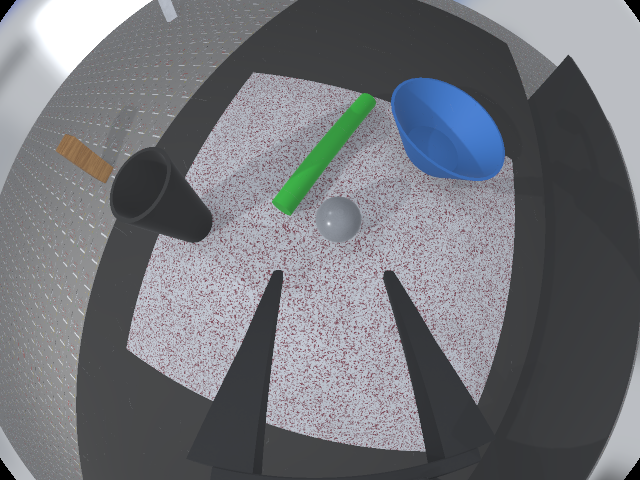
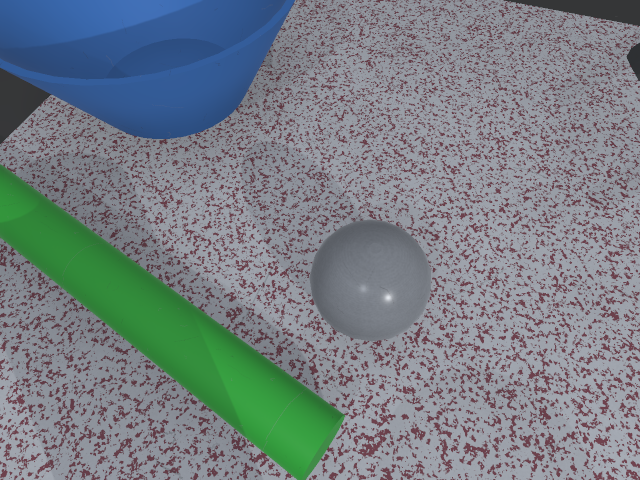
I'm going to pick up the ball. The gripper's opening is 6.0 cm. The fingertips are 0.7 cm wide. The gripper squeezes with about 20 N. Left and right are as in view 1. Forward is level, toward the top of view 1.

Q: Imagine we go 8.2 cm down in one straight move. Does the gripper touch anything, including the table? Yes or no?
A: No
